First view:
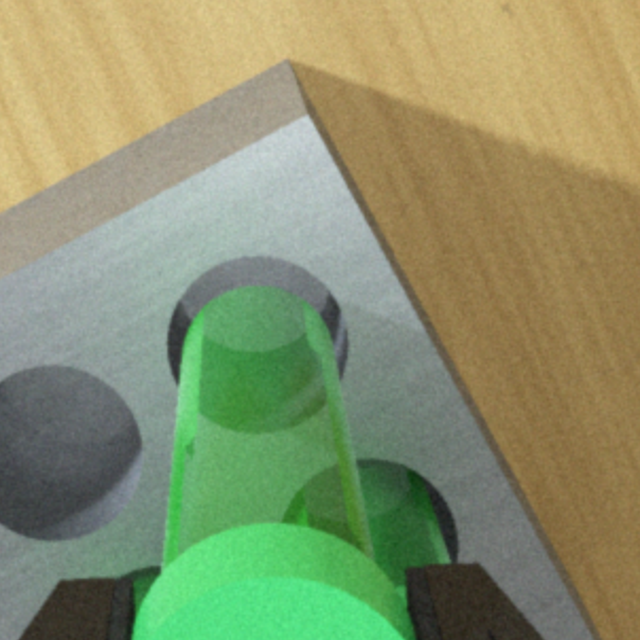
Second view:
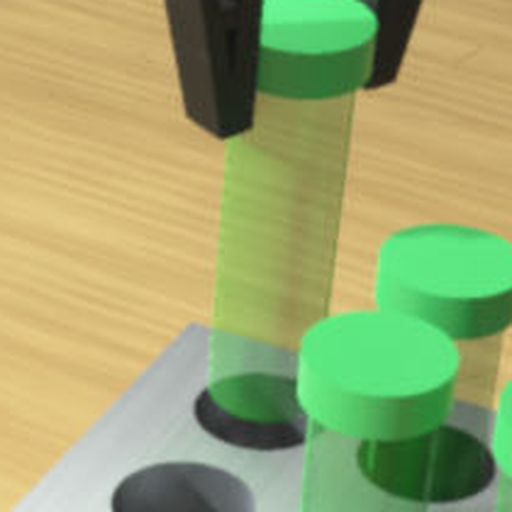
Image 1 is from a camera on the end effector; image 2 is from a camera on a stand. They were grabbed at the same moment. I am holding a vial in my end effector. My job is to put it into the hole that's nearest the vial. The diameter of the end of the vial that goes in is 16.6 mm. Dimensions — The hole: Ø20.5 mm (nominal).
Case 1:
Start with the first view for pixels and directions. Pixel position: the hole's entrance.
x=257, y=345
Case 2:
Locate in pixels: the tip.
x=258, y=355
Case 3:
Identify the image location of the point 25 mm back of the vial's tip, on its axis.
x=263, y=463
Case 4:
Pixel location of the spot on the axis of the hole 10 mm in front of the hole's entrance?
x=259, y=377
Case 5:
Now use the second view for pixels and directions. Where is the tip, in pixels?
x=263, y=392
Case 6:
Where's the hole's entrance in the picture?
x=261, y=410
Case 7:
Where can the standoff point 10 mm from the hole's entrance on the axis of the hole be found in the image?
x=265, y=354
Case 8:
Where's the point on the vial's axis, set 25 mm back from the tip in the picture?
x=277, y=249
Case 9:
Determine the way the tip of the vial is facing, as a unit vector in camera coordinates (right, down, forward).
[-0.07, 0.78, 0.62]
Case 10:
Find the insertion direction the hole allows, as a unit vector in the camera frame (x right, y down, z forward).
[-0.04, 0.80, 0.59]
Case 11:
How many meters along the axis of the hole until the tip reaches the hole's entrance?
0.0033 m
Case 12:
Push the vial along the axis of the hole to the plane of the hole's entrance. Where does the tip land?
x=261, y=410
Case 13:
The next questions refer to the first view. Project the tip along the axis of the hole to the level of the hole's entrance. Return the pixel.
x=257, y=345
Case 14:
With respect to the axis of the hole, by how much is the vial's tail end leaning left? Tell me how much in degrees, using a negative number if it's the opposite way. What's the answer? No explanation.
0.3
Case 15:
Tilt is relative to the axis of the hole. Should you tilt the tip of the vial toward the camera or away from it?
away
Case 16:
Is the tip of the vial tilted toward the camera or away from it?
toward
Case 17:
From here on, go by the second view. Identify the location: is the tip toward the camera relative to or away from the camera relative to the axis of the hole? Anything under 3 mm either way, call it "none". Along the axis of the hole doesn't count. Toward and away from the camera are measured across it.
none
